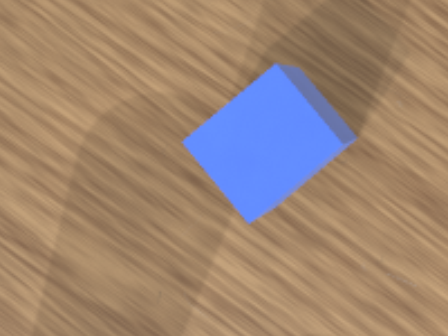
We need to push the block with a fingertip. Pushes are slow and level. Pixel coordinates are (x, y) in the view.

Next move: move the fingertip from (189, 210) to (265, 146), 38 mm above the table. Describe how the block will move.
It slides along with almost no turn.
